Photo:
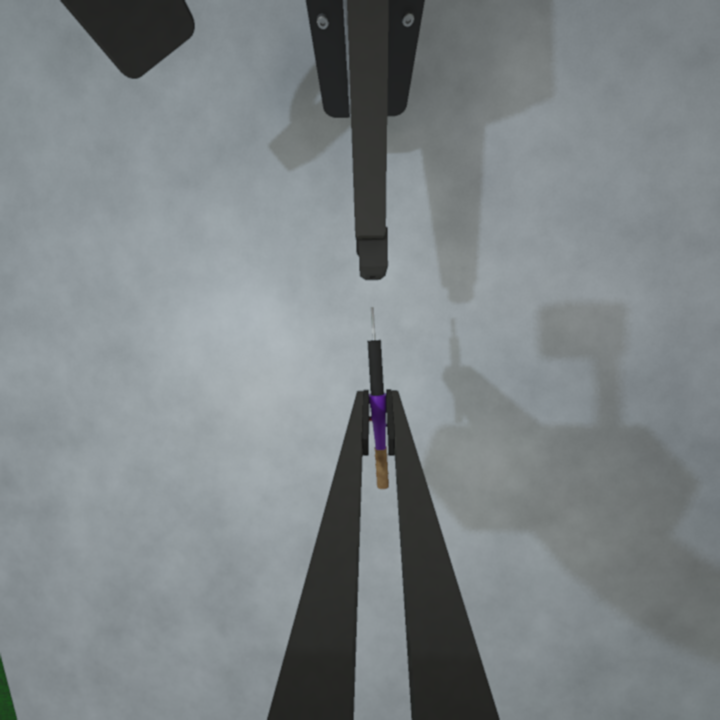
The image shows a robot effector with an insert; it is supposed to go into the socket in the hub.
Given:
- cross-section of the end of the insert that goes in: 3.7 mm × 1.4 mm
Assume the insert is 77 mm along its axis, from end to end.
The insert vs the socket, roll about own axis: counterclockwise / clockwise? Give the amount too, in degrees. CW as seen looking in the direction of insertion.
Unclear from this view: probably between 22.0° clockwise and 31.0° counterclockwise. A closer look or another angle would help.

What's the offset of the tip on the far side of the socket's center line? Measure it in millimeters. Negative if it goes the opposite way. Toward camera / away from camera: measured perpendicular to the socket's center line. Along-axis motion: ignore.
10.5

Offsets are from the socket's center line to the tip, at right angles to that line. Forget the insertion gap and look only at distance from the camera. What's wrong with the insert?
Too far from the camera.

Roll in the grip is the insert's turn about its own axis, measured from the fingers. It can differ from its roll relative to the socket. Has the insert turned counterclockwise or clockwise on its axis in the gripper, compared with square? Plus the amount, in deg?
Hard to tell from this view: probably between 14.0° clockwise and 39.0° counterclockwise. A closer look or another angle would help.

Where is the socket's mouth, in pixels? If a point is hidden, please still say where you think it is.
(372, 277)

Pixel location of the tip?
(372, 307)

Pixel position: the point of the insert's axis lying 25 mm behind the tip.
(375, 367)

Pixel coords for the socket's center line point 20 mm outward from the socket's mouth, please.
(373, 329)

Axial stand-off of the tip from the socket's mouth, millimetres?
9.6 mm

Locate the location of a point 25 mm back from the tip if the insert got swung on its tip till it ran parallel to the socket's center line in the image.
(373, 367)

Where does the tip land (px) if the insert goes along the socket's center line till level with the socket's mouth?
(371, 284)
